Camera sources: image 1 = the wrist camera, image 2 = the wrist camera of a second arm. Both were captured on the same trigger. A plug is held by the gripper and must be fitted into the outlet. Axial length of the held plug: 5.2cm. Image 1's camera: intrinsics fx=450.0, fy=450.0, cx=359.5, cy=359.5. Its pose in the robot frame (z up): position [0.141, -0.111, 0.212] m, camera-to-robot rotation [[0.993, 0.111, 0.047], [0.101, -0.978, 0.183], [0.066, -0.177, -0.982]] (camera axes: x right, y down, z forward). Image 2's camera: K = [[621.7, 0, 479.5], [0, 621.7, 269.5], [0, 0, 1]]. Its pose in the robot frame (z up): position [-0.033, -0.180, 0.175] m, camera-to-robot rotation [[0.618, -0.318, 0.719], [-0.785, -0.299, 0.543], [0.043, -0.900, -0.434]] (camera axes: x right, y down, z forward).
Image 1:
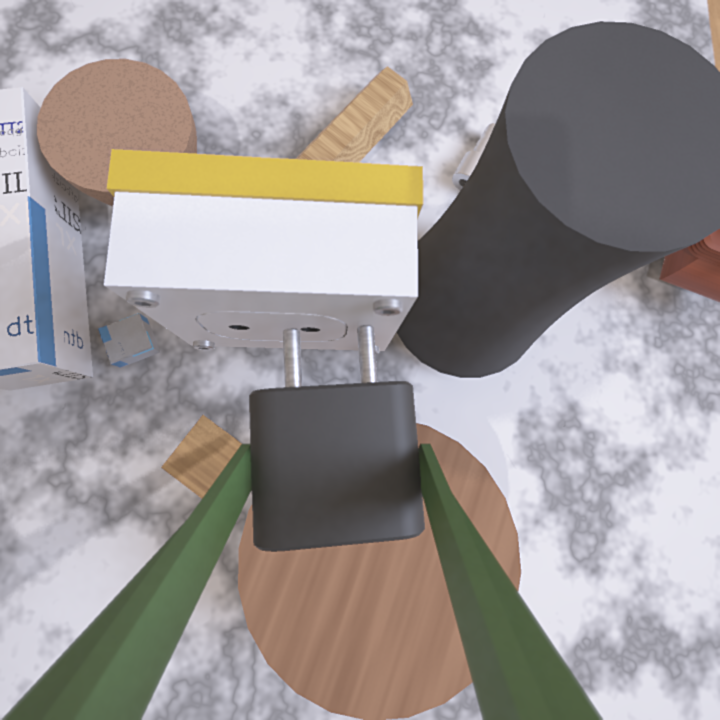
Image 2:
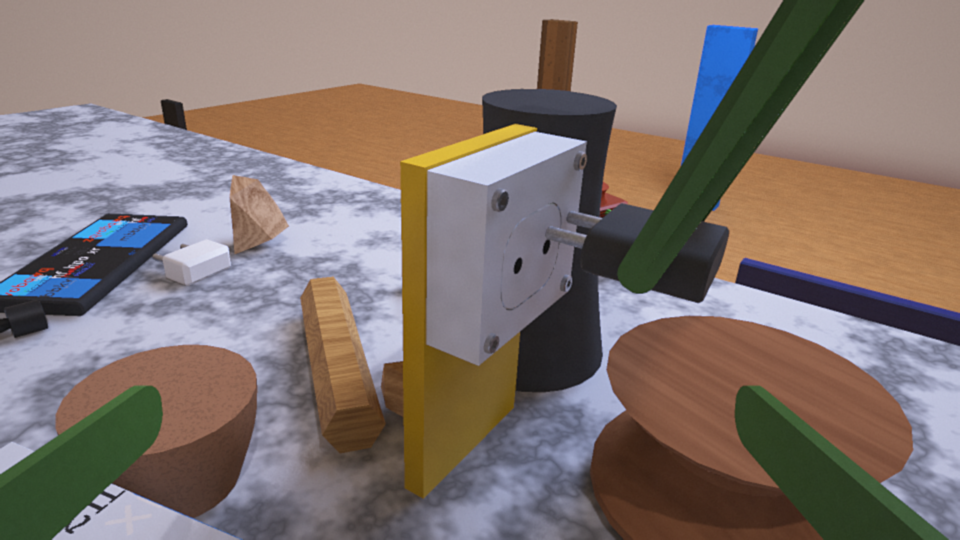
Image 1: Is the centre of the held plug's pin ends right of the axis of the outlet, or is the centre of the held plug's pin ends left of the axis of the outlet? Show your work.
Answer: Tip at [328, 328], outlet at [275, 328]
Gap along the axis ≈ 1.1 mm
Pushed straight in, it lands at [328, 323]
Its miss has a component of 53.4 px right
Scale that way ≈ 3.83 px/mm
Offset = 53.4 / 3.83 = 13.9 mm
Answer: Right
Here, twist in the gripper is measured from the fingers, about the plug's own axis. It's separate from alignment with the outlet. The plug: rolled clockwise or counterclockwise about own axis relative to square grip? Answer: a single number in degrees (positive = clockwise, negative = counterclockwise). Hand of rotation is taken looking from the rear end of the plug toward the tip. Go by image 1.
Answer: 6
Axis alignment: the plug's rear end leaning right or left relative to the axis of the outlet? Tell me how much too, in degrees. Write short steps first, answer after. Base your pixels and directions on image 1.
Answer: Tip at [328, 328]
50 mm back along its center line: [340, 531]
If it were straight, that would be at [322, 533]
The difference has a component of 17.9 px right
At about 4.19 px/mm, that's 17.9 / 4.19 = 4.3 mm
Its rear end leans asin(4.3 / 50) = 5° that way, so its tip points left
Answer: 5° right
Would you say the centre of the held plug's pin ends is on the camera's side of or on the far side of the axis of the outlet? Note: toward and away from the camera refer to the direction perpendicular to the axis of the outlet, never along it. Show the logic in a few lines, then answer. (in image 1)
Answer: Image 1: tip at [328, 328], outlet at [275, 328]
Image 2: tip at [558, 224], outlet at [532, 255]
Let g be the gap along the axis, d the offset away from image 1's camera, and s the offset to the right in image 1
s ≈ 13.9 mm
In image 1 it looks -1.0 mm out along the axis: 0.97 g + 0.24 d - 0.01 s = -1.0
In image 2 it looks -12.6 mm across the axis (down is positive): 0.92 d - 0.38 s = -12.6
Solving: g = 1.1 mm, d = -8.0 mm
Answer: Camera's side
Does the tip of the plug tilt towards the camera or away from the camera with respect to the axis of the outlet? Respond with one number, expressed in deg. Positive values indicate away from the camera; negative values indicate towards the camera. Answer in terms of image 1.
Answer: -1
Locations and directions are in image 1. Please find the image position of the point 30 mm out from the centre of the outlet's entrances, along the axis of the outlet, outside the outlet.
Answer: [269, 441]
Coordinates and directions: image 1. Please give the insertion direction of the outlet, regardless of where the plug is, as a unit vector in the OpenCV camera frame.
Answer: [0.02, -0.98, 0.18]
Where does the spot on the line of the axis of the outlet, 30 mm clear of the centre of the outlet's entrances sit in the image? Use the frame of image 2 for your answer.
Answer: [620, 281]
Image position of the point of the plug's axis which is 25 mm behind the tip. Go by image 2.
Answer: [630, 242]
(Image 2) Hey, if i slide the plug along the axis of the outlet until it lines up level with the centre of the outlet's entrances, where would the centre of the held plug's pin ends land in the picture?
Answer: [555, 223]
